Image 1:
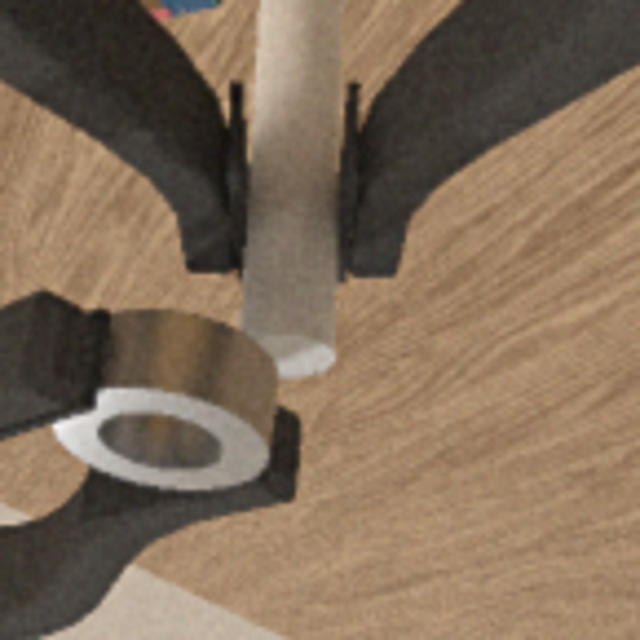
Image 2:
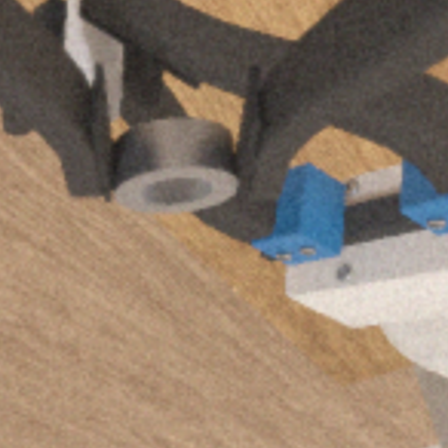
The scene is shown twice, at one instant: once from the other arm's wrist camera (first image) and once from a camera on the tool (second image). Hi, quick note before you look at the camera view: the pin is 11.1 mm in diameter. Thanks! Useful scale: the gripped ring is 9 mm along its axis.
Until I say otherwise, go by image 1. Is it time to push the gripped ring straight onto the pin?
No. Tilt the gripped ring's back end 5° right and 4° to the far side, pivoting on its leading end. Move the gripped ring 12.1 mm right and 9.7 mm to the far side. Then guide it straight on.
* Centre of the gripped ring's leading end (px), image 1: (176, 363)
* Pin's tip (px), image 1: (286, 356)
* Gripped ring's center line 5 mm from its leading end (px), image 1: (167, 405)
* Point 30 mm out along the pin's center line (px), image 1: (276, 614)
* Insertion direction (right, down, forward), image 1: [0.05, -0.90, 0.44]
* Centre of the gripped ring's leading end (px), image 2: (172, 143)
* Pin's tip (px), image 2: (89, 112)
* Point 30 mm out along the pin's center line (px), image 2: (79, 269)
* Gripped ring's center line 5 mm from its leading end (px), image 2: (174, 169)
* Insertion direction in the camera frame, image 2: [0.04, -0.96, 0.29]
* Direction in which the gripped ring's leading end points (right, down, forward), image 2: [-0.07, -0.95, 0.30]
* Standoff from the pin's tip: 6.3 mm
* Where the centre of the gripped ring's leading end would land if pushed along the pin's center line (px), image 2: (173, 111)
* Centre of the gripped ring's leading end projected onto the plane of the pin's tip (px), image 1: (180, 310)
